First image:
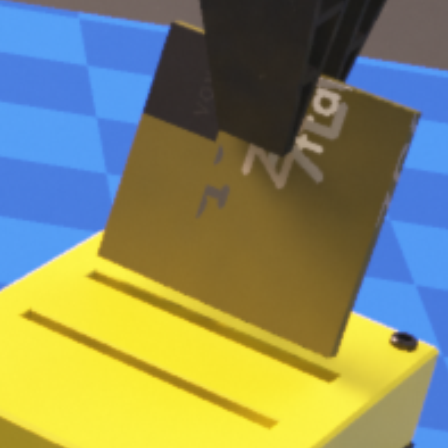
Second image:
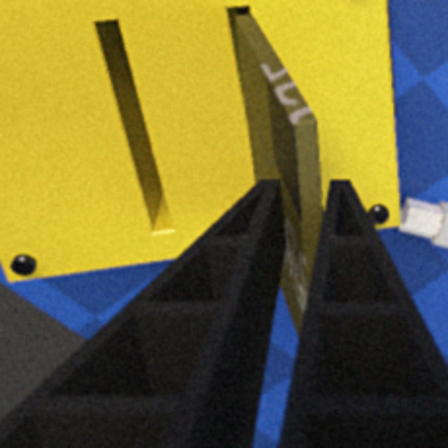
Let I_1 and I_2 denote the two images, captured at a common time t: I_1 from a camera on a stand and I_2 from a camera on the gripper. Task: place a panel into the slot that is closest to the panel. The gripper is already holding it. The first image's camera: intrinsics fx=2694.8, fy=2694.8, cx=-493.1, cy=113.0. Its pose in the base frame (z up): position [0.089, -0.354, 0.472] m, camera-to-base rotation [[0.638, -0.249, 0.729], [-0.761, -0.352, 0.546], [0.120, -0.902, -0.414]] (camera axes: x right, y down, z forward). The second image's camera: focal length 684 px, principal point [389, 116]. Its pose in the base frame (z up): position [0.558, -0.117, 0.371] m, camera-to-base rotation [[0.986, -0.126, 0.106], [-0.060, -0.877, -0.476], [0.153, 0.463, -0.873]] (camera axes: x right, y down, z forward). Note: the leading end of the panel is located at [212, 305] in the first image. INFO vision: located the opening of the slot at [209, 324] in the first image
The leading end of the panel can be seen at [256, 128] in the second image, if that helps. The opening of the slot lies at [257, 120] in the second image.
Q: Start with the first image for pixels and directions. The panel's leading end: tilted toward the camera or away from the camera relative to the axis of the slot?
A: Toward

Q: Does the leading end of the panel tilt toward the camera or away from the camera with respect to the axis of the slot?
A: Toward
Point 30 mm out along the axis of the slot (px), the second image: [255, 198]
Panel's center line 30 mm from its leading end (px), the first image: [261, 160]

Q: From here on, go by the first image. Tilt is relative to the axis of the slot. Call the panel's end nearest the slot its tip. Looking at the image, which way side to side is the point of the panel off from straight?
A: Left

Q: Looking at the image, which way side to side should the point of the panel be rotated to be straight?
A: Right
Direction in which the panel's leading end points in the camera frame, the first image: [-0.24, 0.94, 0.25]

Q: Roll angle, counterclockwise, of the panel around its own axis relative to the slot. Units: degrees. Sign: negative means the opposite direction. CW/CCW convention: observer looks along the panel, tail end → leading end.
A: -3

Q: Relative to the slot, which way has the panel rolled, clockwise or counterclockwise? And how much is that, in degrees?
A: Clockwise, 3°

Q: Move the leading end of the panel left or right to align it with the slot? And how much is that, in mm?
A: Right, 0.3 mm
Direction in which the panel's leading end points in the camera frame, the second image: [-0.35, -0.42, 0.84]
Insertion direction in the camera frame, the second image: [-0.15, -0.46, 0.87]
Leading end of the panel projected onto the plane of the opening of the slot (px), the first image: [207, 324]
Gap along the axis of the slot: 4.2 mm
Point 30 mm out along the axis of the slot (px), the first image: [245, 185]
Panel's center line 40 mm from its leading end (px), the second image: [301, 234]
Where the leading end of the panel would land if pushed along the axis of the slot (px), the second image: [256, 119]

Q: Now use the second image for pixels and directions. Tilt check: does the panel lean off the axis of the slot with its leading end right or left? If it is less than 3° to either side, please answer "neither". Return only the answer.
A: Left
